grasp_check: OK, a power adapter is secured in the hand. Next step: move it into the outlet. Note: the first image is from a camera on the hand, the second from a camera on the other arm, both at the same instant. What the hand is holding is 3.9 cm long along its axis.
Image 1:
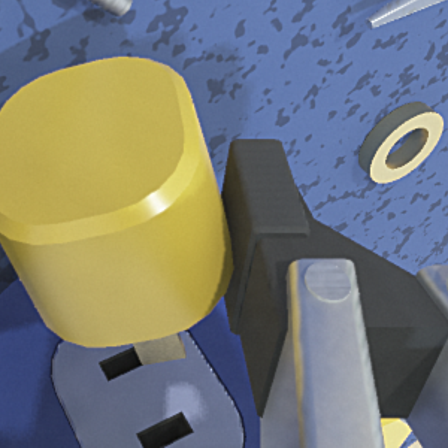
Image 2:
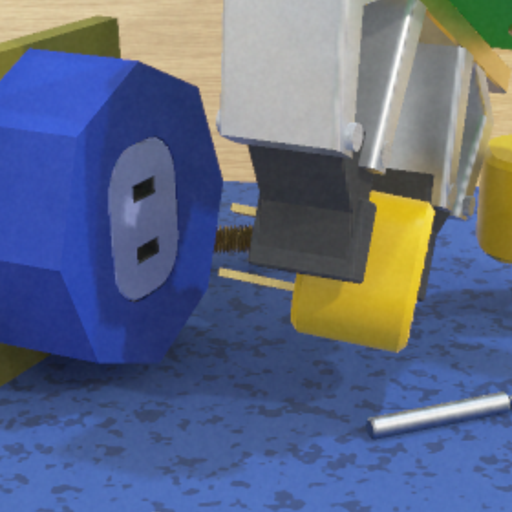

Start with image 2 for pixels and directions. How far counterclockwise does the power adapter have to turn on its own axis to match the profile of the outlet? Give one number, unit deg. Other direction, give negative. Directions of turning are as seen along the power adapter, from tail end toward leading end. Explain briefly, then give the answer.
Across its leading end, its midline runs from [219, 275] to [233, 204]
Matched to the outlet, that would run from [222, 273] to [230, 205]
So it's rolled about 25° clockwise
Final answer: 25
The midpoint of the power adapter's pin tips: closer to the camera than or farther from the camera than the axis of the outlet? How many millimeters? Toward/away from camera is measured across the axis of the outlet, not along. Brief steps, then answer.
Image 2: leading end at [226, 240], outlet at [146, 220]
Image 1: leading end at [159, 317], outlet at [144, 396]
Let g be the gap along the axis, d the offset away from image 2's camera, and s the offset downward in image 2
s ≈ 1.3 mm
In image 2 it looks 15.9 mm out along the axis: 0.86 g + 0.51 d = 15.9
In image 1 it looks 0.9 mm across the axis (right is positive): -0.97 d - 0.26 s = 0.9
Solving: g = 19.2 mm, d = -1.3 mm
Final answer: Closer, 1.3 mm
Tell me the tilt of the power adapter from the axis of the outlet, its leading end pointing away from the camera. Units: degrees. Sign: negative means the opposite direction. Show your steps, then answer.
If it were straight, the power adapter would be seen about 63° from end-on
It's seen about 81° from end-on
Its tail end leans 81 - 63 = 18° farther from the camera, so its leading end points closer to the camera
Final answer: -18
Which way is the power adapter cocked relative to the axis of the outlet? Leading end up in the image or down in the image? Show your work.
Leading end at [226, 240]
30 mm back along its center line: [374, 271]
If it were straight, that would be at [366, 263]
The difference has a component of 6.9 px down in the image
At about 5.26 px/mm, that's 6.9 / 5.26 = 1.3 mm
Its tail end leans asin(1.3 / 30) = 2° that way, so its leading end points up in the image
Final answer: Up
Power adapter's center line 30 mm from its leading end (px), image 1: [103, 182]
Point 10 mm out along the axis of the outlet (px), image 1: [148, 361]
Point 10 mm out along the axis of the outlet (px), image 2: [188, 227]
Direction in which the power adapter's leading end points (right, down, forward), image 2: [-0.98, -0.21, 0.03]
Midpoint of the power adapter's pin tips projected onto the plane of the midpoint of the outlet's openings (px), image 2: [141, 226]
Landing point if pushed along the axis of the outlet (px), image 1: [151, 387]
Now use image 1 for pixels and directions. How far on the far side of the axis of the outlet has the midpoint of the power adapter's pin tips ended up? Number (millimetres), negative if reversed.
1.6
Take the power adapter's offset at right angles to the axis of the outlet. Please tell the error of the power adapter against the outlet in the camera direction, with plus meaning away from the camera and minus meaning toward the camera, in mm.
+1.6 mm
